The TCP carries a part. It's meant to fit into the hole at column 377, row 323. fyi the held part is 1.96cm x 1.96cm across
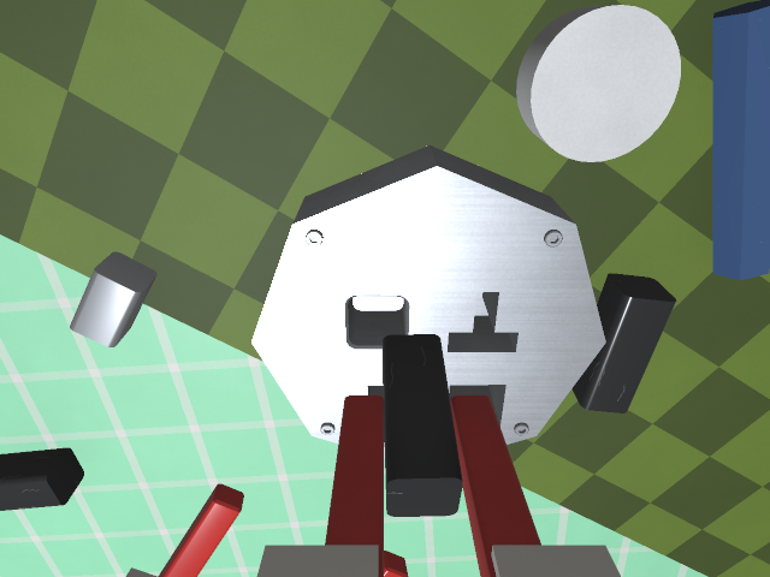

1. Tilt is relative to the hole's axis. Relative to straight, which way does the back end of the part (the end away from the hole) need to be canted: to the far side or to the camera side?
Camera side
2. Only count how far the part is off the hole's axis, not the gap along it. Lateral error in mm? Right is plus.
11 mm
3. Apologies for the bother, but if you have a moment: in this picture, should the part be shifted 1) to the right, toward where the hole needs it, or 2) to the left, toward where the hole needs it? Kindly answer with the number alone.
2
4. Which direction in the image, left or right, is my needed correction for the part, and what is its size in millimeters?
Left, 11 mm
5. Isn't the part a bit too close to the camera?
No
